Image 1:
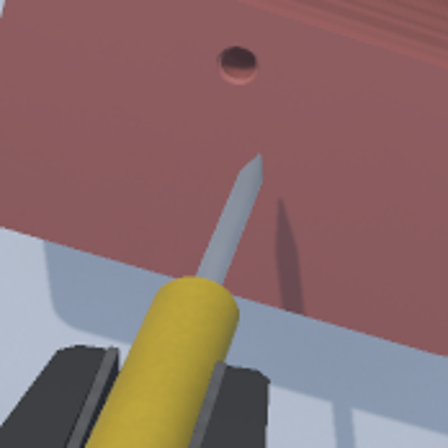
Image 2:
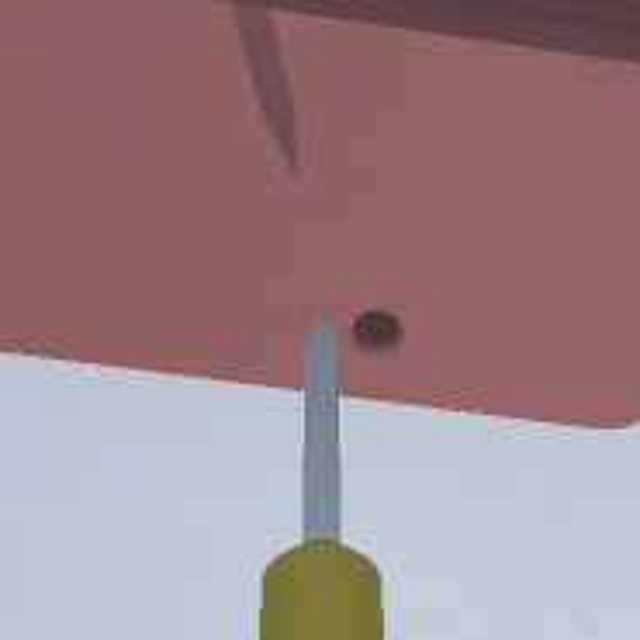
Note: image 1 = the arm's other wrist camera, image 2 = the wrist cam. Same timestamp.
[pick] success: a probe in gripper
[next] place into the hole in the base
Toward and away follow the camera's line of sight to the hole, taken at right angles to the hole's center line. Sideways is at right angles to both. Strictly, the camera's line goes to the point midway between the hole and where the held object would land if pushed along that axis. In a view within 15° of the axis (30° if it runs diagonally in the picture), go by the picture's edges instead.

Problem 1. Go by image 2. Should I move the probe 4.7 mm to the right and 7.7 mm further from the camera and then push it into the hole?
Yes. It's already straight, so go ahead.
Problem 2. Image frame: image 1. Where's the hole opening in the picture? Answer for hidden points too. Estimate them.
(237, 65)
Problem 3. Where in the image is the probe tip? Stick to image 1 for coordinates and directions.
(259, 155)
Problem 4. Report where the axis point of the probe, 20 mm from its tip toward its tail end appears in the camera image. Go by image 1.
(213, 268)
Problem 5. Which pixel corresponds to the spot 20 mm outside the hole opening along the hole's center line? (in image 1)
(189, 163)
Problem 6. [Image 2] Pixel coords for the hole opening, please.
(375, 332)
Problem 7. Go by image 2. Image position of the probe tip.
(321, 318)
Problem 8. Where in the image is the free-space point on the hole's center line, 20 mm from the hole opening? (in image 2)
(383, 512)
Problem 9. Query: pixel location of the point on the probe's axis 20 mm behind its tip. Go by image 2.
(321, 510)
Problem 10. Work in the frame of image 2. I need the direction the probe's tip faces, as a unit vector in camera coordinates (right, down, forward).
[0.00, -0.48, 0.88]
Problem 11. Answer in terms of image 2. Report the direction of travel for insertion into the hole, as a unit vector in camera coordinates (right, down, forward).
[0.00, -0.48, 0.88]
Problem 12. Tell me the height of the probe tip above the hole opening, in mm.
6.2
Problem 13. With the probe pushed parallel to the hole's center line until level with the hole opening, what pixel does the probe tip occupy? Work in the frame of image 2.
(321, 268)
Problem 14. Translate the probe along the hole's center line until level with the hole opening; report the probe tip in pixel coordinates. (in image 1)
(271, 125)
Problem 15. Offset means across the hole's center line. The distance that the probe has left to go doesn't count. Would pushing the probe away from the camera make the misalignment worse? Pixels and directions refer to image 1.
Yes
